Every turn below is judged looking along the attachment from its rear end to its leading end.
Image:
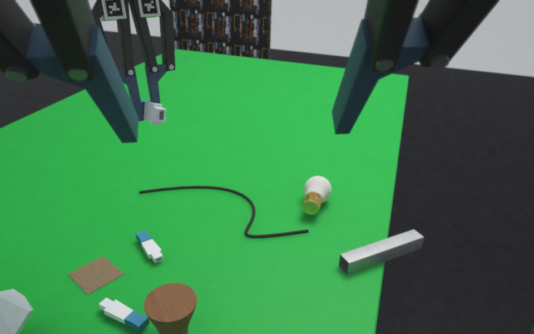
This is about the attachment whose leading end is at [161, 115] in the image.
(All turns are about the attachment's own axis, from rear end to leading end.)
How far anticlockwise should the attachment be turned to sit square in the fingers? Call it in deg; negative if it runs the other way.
-14
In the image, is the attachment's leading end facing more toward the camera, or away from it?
toward
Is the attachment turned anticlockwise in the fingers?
yes
